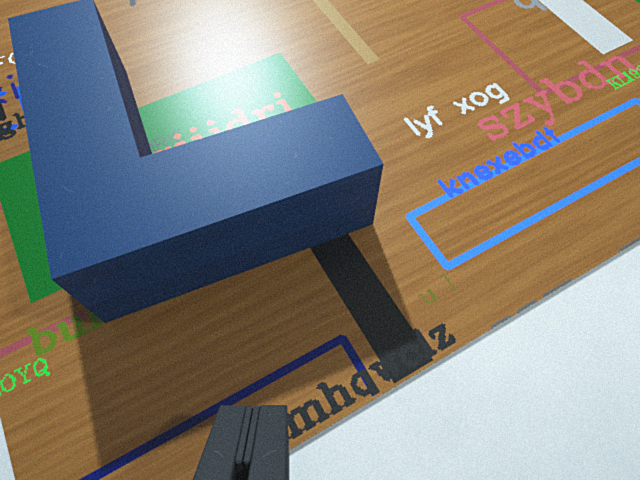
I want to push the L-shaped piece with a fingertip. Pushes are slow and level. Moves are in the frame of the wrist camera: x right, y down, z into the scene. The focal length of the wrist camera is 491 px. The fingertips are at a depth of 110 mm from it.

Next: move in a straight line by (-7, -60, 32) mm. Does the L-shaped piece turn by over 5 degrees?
Yes

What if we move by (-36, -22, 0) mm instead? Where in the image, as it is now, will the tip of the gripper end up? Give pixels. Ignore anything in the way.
(95, 334)

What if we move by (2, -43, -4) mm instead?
(262, 241)
